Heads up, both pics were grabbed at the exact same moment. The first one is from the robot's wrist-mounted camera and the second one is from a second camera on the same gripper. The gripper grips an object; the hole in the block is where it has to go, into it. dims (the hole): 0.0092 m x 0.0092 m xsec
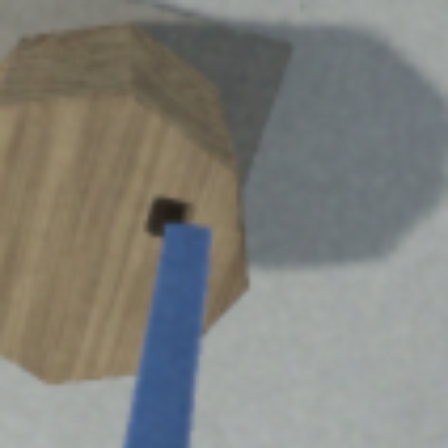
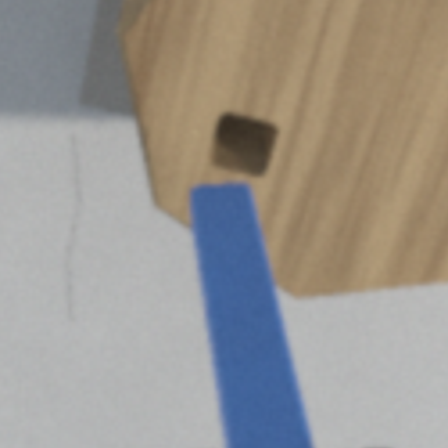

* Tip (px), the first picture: (187, 244)
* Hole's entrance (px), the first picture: (170, 219)
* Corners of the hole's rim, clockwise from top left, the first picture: (154, 194), (198, 205), (185, 243), (142, 233)
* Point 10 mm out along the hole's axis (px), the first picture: (171, 240)
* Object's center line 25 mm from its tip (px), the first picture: (176, 317)
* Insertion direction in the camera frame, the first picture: [-0.01, -0.62, 0.79]
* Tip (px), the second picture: (221, 211)
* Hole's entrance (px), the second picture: (243, 145)
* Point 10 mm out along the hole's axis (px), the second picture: (241, 178)
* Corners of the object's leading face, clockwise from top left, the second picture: (188, 185), (251, 181), (253, 237), (192, 241)
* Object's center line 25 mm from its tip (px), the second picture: (239, 304)
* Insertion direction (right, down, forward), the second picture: [-0.01, -0.62, 0.79]
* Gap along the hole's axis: 16 mm
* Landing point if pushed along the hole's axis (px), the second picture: (224, 158)
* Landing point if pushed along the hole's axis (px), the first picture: (183, 210)
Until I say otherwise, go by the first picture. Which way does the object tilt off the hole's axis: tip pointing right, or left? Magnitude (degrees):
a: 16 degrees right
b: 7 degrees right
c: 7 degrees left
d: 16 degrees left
b
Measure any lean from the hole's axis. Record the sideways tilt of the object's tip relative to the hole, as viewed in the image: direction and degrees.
Right, 7°
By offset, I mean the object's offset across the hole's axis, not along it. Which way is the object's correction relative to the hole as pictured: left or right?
Left
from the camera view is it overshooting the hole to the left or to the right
to the right
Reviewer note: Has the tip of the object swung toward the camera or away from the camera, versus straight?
The tip has swung 2° toward the camera.
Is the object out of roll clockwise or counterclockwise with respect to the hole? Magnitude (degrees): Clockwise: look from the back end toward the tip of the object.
16 degrees counterclockwise
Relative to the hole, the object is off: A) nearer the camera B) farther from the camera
A
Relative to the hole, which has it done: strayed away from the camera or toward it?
toward
